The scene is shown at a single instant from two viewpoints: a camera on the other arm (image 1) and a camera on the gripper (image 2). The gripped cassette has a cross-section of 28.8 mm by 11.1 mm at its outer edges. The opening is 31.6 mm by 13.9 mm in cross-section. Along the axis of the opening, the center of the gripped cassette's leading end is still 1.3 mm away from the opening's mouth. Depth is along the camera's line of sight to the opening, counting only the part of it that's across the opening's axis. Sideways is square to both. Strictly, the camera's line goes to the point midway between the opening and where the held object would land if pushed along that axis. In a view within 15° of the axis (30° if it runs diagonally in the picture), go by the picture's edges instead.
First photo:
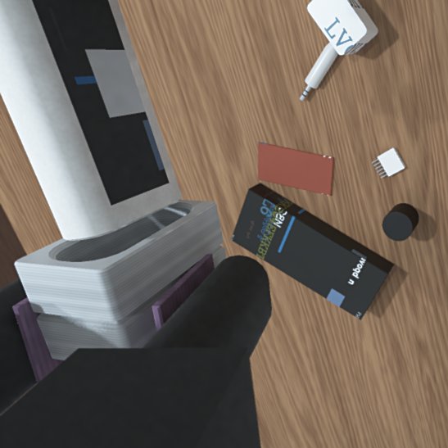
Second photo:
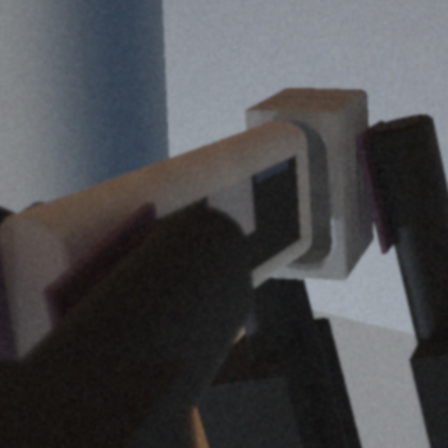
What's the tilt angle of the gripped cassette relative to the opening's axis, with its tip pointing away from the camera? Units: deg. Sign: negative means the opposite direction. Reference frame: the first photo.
-8
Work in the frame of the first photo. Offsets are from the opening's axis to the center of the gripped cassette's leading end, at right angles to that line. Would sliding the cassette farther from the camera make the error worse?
Yes
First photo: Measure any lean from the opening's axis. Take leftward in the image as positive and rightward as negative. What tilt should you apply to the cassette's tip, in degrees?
5°
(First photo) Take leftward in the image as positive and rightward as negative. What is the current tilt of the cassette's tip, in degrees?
-5°
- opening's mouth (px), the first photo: [129, 227]
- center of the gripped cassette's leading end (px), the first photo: [129, 217]
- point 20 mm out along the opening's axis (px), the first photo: [104, 135]
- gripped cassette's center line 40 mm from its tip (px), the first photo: [56, 22]
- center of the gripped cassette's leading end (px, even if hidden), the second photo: [286, 188]
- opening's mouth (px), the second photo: [296, 197]
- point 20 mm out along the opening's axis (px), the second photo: [258, 232]
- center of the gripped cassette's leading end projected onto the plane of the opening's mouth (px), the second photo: [289, 186]
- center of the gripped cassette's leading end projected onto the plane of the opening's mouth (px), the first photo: [131, 222]
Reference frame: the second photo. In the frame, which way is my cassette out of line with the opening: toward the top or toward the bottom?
top
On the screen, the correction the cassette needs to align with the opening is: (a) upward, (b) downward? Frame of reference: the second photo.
(b) downward
